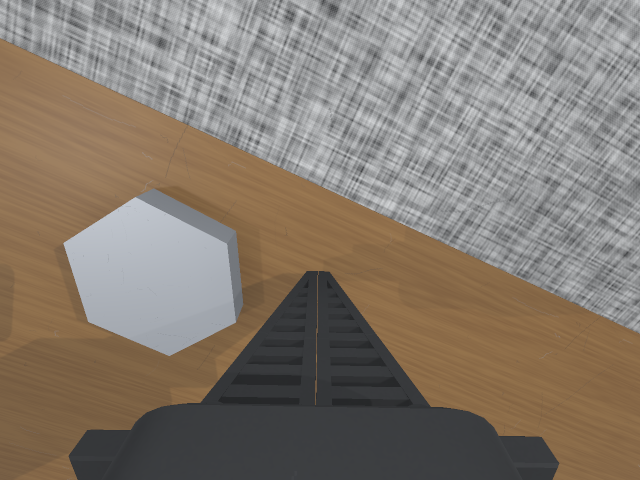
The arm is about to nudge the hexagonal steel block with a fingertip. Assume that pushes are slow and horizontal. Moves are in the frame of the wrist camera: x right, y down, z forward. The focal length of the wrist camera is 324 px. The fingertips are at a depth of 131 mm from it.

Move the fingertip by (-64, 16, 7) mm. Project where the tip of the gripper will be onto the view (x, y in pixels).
(165, 318)

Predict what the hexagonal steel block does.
It slides, and turns clockwise by about 30° (seen from above).

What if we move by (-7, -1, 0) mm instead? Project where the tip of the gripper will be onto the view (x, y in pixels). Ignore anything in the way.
(301, 279)

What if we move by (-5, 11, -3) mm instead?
(305, 310)
